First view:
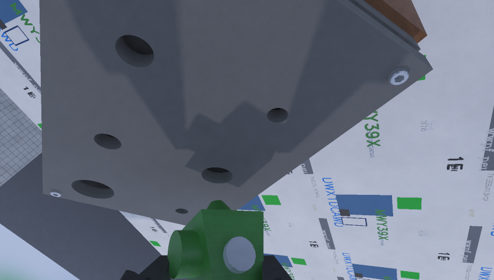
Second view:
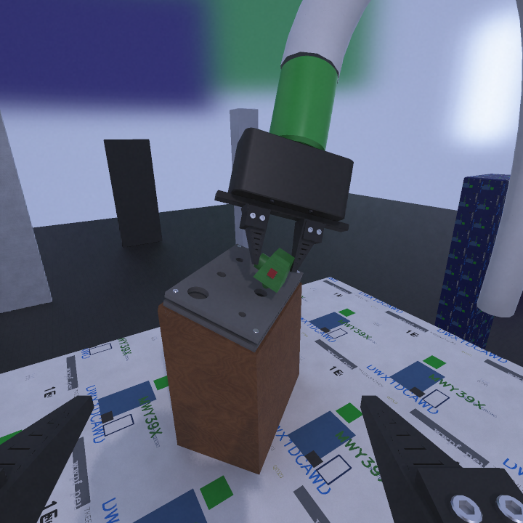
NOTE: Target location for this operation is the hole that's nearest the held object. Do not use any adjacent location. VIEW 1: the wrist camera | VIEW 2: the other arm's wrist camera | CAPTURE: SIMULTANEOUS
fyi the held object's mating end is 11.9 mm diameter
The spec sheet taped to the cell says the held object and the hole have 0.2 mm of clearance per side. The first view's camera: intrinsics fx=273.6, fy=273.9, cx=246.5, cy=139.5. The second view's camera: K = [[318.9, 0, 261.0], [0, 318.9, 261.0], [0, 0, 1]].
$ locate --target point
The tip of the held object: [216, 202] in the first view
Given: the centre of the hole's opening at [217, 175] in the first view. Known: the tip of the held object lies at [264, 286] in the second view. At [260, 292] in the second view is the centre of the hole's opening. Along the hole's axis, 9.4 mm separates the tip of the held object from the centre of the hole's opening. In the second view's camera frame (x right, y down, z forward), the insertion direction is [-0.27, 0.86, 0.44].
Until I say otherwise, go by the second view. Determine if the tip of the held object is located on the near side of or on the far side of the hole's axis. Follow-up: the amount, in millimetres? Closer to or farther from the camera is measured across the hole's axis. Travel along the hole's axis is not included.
near side, 4 mm

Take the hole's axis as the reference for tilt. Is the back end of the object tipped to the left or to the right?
right

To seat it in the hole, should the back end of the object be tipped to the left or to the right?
left

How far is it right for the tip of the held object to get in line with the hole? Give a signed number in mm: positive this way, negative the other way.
-2

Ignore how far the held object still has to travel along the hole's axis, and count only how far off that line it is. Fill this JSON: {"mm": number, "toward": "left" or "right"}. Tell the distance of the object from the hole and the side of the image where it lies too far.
{"mm": 2, "toward": "right"}
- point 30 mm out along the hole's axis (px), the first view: [208, 256]
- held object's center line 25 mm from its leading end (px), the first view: [225, 274]
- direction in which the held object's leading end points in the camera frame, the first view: [-0.17, -0.81, 0.56]
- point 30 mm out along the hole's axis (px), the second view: [270, 263]
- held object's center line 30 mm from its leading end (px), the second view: [282, 259]
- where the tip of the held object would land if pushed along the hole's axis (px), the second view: [261, 295]
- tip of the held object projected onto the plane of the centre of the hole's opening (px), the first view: [218, 181]
